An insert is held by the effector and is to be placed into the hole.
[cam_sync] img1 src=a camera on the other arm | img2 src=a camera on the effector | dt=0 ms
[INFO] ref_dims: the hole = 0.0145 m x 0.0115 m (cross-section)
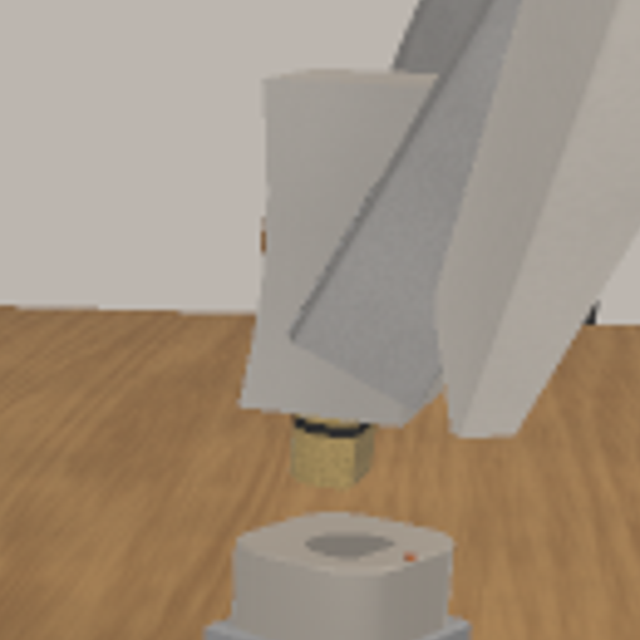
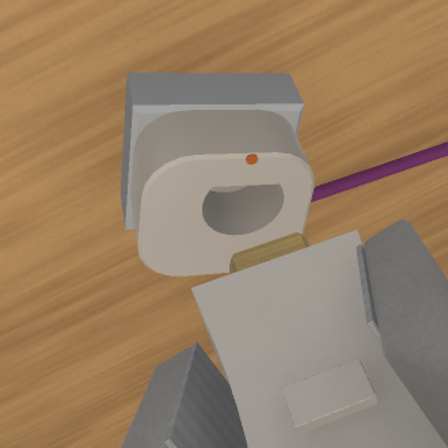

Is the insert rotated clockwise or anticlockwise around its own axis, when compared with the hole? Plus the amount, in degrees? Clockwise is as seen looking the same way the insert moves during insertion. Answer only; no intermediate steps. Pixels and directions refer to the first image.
Anticlockwise, 19°
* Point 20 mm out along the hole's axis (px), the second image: (271, 291)
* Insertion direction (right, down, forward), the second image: [-0.28, -0.58, 0.77]
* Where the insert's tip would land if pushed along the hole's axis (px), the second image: (255, 214)
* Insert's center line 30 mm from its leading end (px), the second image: (328, 412)
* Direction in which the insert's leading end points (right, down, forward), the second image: [-0.31, -0.54, 0.78]
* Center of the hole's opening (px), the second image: (243, 204)
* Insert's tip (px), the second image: (269, 258)
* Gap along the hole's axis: 10.7 mm
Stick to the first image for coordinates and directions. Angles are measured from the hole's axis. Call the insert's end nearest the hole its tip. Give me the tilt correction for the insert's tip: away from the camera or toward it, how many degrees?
Toward the camera, 2°
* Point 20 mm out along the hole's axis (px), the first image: (363, 414)
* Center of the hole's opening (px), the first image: (353, 546)
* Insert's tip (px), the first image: (335, 476)
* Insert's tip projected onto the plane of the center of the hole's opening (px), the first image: (330, 545)
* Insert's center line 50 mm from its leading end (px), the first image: (370, 121)
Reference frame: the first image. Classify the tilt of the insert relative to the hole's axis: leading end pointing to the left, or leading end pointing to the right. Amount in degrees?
Left, 2°
